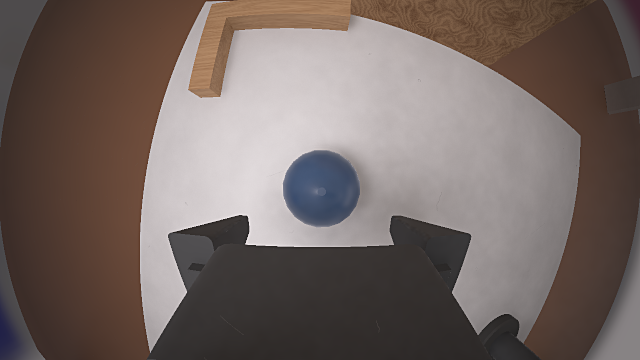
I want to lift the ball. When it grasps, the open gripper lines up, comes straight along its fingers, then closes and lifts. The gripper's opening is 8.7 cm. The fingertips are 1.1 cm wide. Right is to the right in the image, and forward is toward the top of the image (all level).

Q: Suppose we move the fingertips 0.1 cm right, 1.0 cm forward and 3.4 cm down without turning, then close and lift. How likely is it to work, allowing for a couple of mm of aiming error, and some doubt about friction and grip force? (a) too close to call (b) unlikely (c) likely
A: b

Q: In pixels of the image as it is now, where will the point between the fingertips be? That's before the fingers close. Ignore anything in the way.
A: [320, 202]

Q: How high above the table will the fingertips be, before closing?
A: 6.0 cm

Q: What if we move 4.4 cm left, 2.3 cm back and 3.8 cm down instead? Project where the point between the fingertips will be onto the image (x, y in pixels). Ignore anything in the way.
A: [263, 242]

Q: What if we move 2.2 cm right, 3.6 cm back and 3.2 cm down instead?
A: [347, 260]

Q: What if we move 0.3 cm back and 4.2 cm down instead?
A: [319, 216]

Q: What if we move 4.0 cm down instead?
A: [319, 213]

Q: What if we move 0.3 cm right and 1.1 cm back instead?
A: [325, 243]

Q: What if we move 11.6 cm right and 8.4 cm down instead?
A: [431, 203]

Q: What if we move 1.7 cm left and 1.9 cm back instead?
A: [292, 254]

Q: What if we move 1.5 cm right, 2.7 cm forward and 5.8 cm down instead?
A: [337, 177]
